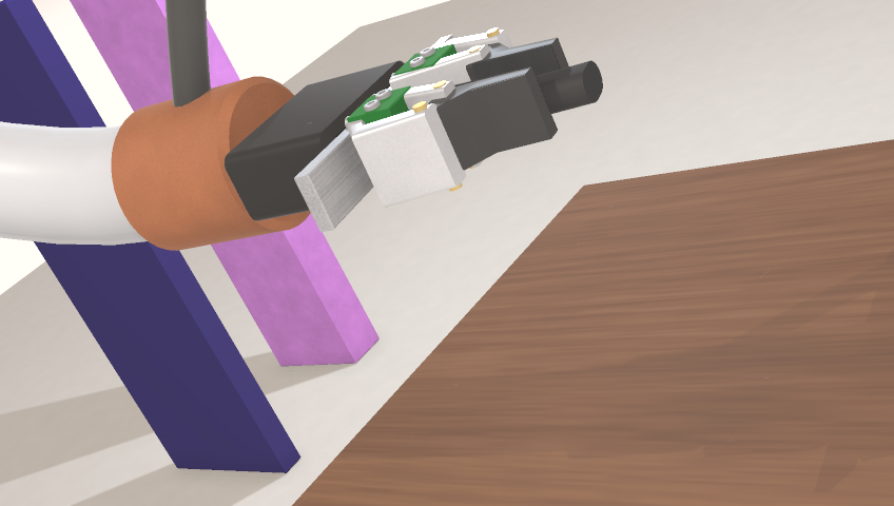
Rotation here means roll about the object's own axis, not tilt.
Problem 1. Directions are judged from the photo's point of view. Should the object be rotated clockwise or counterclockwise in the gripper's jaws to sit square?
clockwise
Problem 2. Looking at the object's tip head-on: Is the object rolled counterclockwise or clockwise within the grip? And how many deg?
4 deg counterclockwise
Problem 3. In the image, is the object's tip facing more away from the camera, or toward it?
toward
